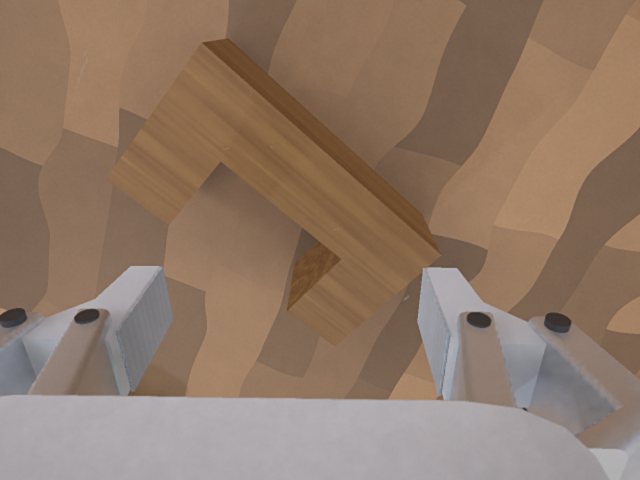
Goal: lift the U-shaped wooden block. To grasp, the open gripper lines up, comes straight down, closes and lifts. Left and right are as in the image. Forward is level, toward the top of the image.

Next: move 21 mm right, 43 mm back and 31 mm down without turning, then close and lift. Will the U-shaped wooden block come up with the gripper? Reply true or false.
false

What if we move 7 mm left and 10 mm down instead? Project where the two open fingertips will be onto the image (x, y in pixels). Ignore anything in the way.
(155, 274) and (389, 275)
